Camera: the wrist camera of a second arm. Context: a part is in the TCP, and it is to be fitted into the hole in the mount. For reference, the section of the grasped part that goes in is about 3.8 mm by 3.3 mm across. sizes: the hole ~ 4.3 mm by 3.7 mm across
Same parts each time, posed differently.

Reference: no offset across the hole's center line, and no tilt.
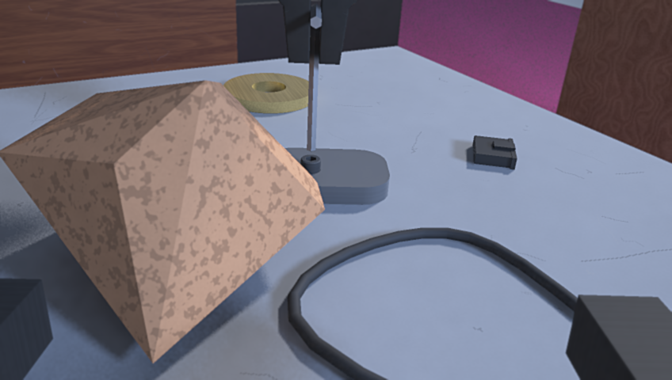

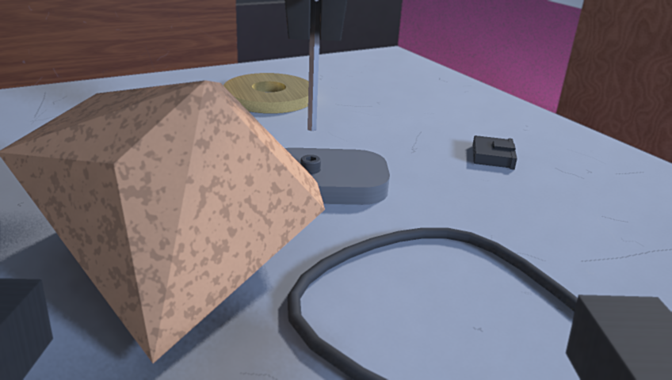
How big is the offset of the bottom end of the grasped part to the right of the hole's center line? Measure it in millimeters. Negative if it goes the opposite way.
0

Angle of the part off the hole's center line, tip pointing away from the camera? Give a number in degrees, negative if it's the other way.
0

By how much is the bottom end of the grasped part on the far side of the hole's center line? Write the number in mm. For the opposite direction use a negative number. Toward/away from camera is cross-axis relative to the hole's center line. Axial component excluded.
0
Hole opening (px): [310, 158]
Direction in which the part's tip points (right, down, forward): [-0.05, 0.88, 0.48]

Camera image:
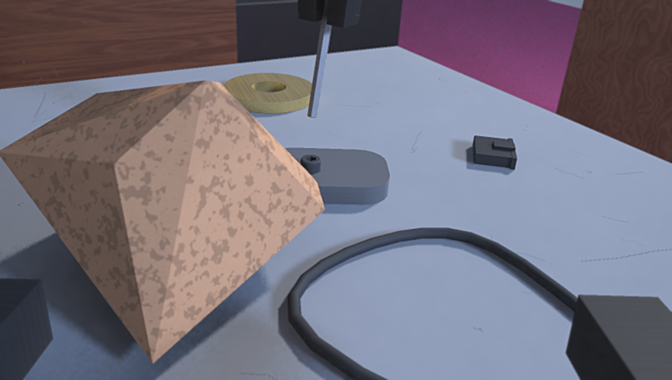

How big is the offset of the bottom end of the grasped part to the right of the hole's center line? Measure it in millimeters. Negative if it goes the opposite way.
0

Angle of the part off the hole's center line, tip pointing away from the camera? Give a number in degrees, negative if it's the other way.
-5

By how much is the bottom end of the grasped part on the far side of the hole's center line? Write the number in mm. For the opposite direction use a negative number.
0
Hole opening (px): [310, 158]
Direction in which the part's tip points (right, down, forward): [-0.17, 0.90, 0.40]

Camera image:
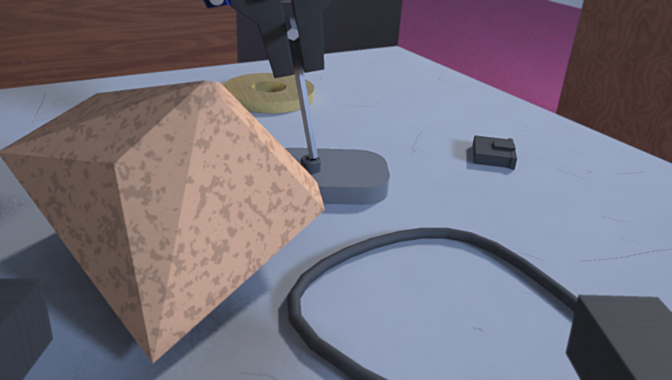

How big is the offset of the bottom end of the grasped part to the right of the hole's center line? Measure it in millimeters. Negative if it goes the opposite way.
1

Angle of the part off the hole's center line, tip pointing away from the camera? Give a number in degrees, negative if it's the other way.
1

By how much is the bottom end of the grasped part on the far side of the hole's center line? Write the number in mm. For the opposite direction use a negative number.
0
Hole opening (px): [310, 158]
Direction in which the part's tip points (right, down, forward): [0.14, 0.86, 0.49]

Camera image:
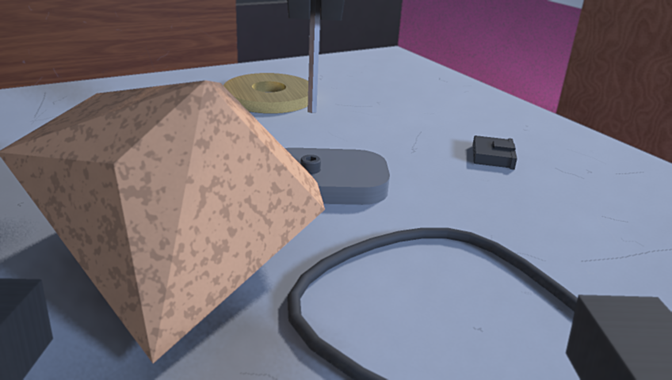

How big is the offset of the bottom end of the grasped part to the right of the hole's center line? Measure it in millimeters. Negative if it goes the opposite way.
0

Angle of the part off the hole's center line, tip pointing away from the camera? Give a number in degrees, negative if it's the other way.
0

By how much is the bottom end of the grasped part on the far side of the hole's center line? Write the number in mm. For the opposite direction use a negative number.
2
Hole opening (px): [310, 158]
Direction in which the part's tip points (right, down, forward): [-0.05, 0.88, 0.48]

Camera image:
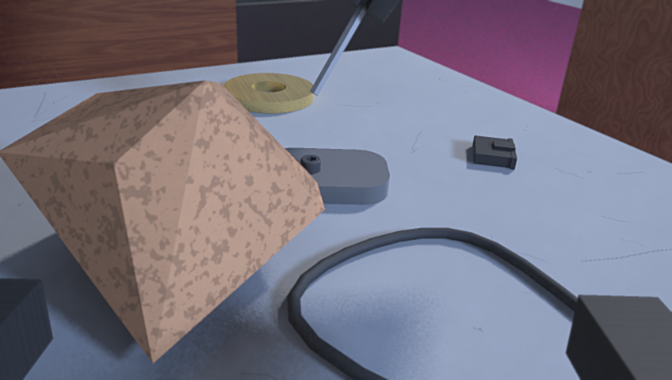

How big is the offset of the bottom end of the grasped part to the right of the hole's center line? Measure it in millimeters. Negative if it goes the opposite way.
0

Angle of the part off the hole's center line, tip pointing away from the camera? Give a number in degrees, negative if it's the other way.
-16

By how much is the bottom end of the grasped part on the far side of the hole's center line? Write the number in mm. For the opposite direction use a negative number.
5
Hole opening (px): [310, 158]
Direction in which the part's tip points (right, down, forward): [-0.51, 0.84, 0.17]

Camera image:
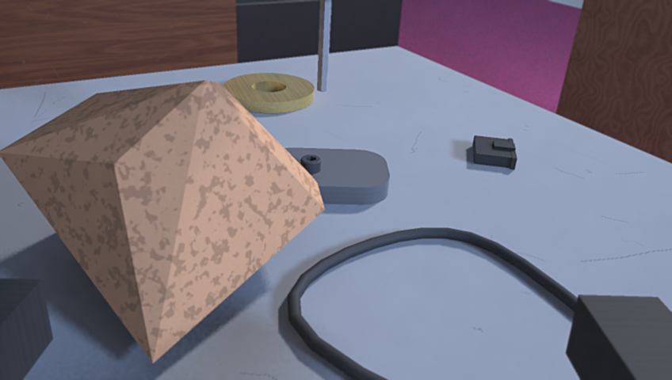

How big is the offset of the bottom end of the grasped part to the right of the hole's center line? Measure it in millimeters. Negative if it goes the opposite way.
3

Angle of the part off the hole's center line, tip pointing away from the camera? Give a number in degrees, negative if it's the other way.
5

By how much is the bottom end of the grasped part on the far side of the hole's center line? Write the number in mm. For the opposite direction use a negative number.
-6
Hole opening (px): [310, 158]
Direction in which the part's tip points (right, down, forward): [-0.05, 0.83, 0.55]

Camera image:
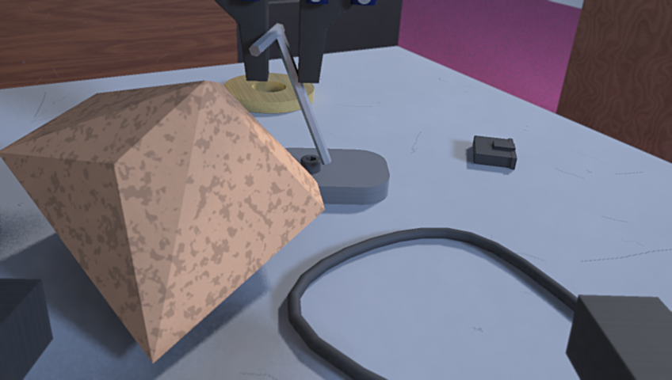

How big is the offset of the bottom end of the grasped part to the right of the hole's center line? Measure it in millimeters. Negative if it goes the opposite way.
6

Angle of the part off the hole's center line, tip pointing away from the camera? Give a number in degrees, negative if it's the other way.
1

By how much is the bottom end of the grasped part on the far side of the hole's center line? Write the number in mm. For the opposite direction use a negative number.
-6
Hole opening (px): [310, 158]
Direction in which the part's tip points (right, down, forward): [0.31, 0.83, 0.47]
